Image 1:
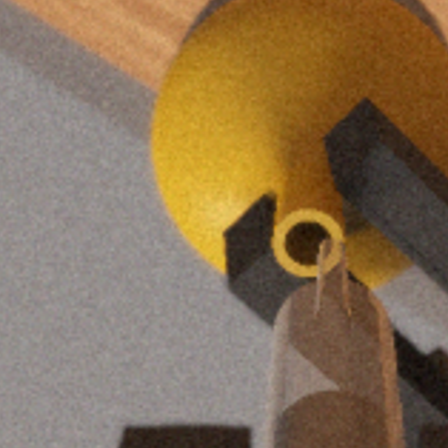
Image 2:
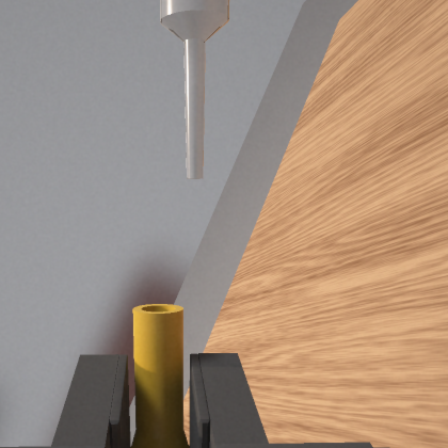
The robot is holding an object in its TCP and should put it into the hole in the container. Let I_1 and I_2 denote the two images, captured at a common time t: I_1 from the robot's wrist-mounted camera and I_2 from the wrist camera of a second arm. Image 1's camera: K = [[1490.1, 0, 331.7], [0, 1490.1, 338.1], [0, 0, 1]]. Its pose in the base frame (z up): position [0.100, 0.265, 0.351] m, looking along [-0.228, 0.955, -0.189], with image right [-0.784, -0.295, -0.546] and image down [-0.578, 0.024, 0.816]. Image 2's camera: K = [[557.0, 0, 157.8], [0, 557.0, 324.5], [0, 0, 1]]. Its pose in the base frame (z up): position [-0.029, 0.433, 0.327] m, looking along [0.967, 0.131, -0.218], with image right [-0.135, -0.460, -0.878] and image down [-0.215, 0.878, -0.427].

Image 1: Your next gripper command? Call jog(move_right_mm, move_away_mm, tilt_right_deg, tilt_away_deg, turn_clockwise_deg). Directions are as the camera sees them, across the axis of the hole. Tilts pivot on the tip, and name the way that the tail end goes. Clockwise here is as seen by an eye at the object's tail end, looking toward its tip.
jog(-2.8, 6.5, 0, -1, 0)
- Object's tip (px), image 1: (332, 249)
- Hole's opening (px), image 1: (308, 243)
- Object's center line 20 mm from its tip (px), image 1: (332, 316)
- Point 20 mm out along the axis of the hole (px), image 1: (305, 298)
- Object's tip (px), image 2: (194, 178)
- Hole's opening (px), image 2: (158, 308)
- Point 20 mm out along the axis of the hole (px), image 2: (156, 191)
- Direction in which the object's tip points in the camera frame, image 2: [0.02, 0.97, 0.23]
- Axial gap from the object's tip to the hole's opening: 22 mm
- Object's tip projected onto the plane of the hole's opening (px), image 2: (194, 305)
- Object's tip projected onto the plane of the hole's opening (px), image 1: (332, 194)
